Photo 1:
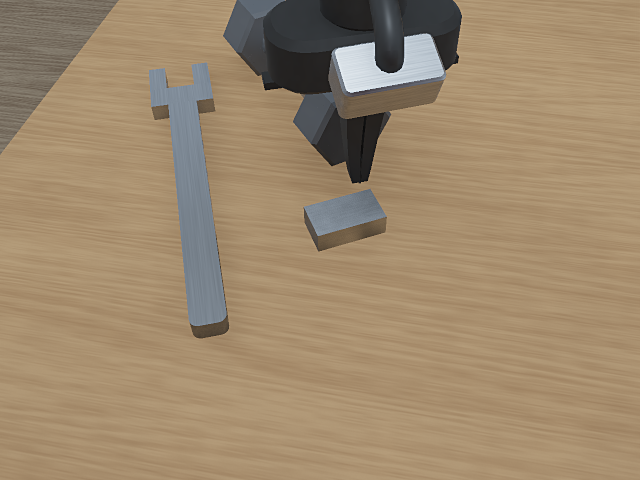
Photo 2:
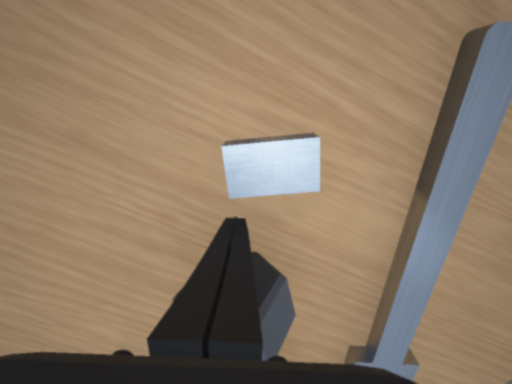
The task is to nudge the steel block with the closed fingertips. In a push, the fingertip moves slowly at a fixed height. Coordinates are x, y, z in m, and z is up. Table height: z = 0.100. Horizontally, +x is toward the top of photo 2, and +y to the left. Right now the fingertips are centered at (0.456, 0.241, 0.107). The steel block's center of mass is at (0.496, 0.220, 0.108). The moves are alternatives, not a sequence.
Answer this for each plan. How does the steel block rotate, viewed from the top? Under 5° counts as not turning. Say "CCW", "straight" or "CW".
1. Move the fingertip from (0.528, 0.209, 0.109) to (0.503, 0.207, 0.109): CW
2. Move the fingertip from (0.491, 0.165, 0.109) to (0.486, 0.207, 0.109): CW
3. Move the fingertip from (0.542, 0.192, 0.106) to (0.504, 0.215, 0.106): CW
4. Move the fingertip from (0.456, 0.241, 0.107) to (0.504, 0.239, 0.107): CW
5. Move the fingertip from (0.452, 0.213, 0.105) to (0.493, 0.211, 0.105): CCW
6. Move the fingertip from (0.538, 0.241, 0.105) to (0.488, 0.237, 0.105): CCW
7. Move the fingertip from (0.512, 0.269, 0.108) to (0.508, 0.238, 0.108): CW
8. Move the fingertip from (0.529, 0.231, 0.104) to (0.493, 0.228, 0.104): CCW
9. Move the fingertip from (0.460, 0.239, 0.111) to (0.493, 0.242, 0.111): CW
